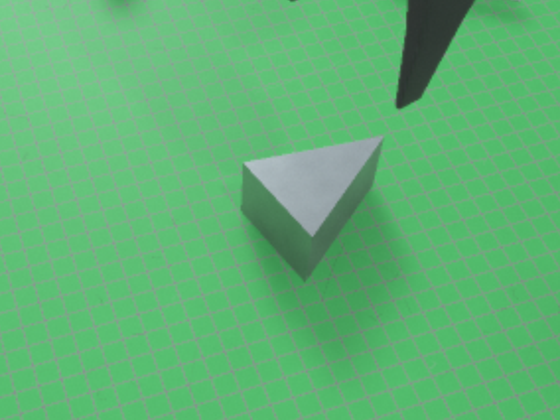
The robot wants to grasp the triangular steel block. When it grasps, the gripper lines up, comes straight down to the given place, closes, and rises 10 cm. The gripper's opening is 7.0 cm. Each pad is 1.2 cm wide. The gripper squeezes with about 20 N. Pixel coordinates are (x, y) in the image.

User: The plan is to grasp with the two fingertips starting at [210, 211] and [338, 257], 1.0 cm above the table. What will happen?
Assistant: It slips out of the fingers as they lift.
